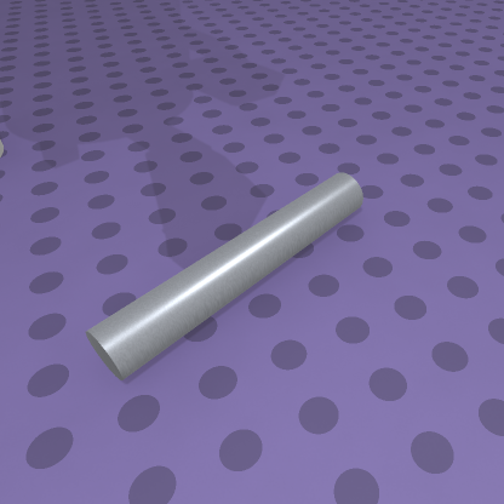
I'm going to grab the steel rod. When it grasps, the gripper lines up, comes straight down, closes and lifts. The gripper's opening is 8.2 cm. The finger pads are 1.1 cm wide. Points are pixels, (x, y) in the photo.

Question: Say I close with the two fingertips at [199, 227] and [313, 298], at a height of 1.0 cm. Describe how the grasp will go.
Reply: It's held firmly, and lifts cleanly.
